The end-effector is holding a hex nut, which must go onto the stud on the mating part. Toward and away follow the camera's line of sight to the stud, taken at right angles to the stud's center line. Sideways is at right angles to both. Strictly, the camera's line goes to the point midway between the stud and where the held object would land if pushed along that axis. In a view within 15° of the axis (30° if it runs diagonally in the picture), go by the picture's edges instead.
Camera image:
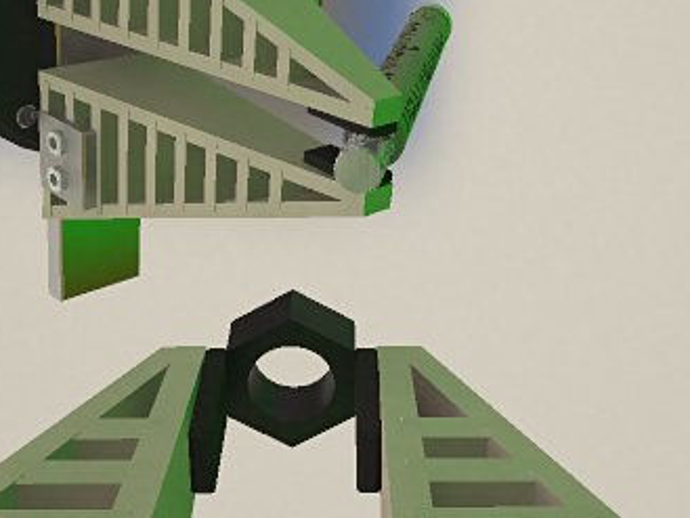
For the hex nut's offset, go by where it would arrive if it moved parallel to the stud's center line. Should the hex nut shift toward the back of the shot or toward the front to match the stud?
Toward the back

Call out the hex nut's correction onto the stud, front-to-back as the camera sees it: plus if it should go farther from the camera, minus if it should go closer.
+1.9 mm

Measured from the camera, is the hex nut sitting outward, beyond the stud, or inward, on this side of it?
Inward

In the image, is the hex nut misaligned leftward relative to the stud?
No

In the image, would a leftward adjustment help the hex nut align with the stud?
Yes

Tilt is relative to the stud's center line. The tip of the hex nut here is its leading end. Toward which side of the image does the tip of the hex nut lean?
Left

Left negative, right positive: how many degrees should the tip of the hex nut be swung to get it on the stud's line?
10°
